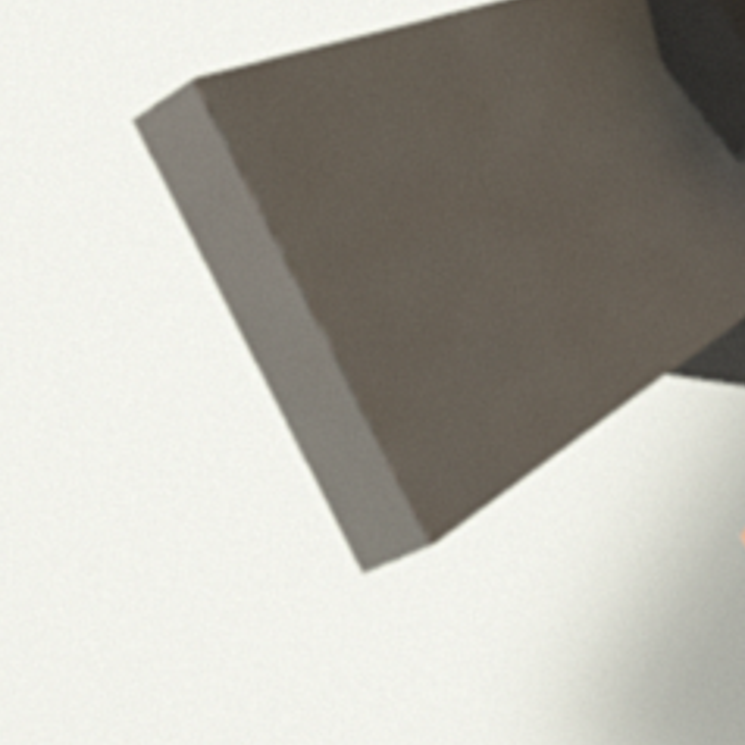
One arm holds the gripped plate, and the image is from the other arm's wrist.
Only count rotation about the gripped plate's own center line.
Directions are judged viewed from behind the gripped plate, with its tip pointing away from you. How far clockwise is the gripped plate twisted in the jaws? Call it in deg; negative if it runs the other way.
-28.1
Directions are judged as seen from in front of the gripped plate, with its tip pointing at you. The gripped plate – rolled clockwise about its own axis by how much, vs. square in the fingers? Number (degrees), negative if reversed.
+28.1
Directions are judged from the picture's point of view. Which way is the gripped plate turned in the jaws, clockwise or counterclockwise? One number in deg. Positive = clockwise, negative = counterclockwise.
+28.1
